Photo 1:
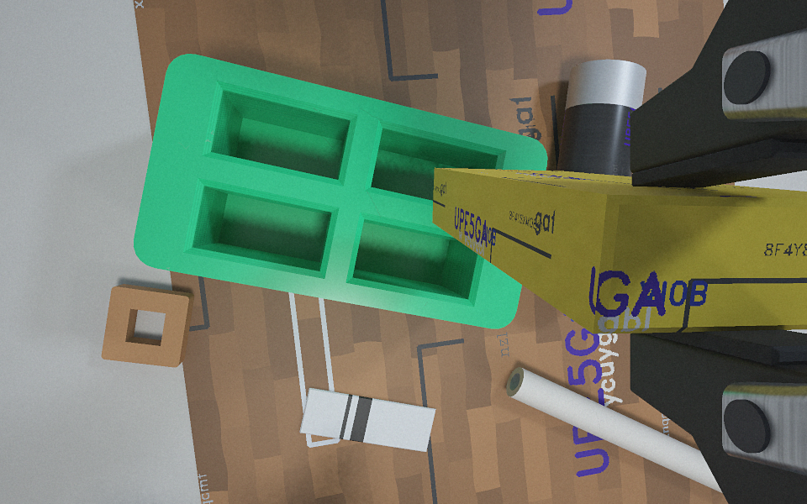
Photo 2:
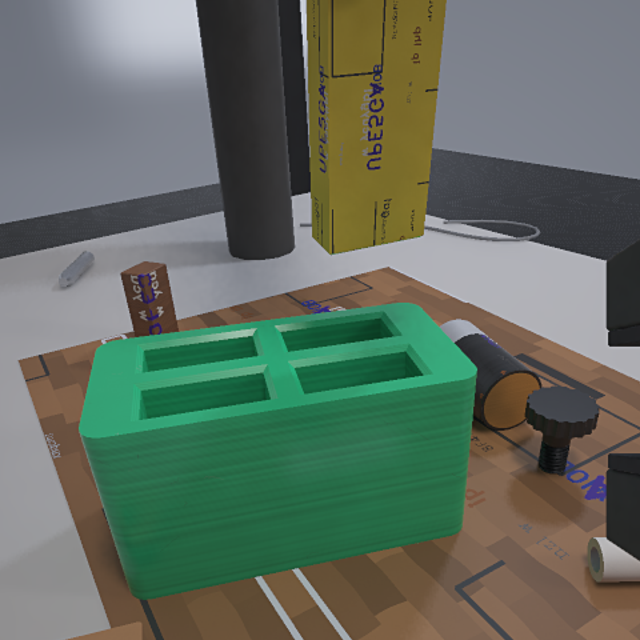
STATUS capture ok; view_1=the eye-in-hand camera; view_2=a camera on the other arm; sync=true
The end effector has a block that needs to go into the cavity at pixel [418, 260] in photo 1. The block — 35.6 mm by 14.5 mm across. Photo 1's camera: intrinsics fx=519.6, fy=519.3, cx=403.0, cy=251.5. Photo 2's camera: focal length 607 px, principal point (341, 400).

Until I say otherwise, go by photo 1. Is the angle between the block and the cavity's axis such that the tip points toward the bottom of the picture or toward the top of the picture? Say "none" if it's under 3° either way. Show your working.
Tip at (497, 196)
50 mm back along its center line: (585, 219)
If it were straight, that would be at (592, 180)
The difference has a component of 39.2 px toward the bottom of the picture
At about 5.66 px/mm, that's 39.2 / 5.66 = 6.9 mm
Its rear end leans asin(6.9 / 50) = 8° that way, so its tip points toward the top of the picture
=> Up

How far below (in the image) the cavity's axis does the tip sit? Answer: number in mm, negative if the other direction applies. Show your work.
Tip at (497, 196), cavity at (418, 260)
Gap along the axis ≈ 37.1 mm
Pushed straight in, it lands at (460, 202)
Its miss has a component of 58.1 px toward the top of the picture
Scale that way ≈ 2.94 px/mm
Offset = 58.1 / 2.94 = 19.8 mm
=> -19.8

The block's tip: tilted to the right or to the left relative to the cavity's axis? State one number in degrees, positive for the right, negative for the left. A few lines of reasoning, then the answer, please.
Tip at (497, 196)
50 mm back along its center line: (585, 219)
If it were straight, that would be at (592, 180)
The difference has a component of 5.1 px to the left
At about 5.25 px/mm, that's 5.1 / 5.25 = 1.0 mm
Its rear end leans asin(1.0 / 50) = 1° that way, so its tip points to the right
=> 1

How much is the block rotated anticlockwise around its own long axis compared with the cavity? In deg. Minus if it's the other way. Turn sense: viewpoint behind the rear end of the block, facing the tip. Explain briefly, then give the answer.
Across its tip, its midline runs from (495, 219) to (498, 172)
Matched to the cavity, that would run from (491, 219) to (503, 173)
So it's rolled about 11° anticlockwise
=> 11

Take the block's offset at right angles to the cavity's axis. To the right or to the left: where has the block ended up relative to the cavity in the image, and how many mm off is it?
To the right, 14.7 mm
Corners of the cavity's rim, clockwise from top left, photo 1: (364, 219), (481, 243), (469, 300), (352, 278)
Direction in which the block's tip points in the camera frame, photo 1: [-0.14, -0.19, 0.97]
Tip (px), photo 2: (367, 238)
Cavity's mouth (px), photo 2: (358, 367)
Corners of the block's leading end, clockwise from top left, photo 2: (315, 240), (401, 223), (419, 237), (330, 255)
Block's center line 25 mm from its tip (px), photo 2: (370, 164)
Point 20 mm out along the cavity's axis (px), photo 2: (356, 313)
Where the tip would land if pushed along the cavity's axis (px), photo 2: (369, 336)

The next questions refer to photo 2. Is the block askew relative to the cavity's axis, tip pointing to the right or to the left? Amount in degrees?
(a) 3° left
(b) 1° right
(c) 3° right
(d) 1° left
a

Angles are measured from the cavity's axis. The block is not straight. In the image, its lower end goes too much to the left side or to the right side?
left

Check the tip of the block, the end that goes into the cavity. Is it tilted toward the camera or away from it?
Away from it

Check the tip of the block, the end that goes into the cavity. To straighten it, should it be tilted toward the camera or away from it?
Toward the camera
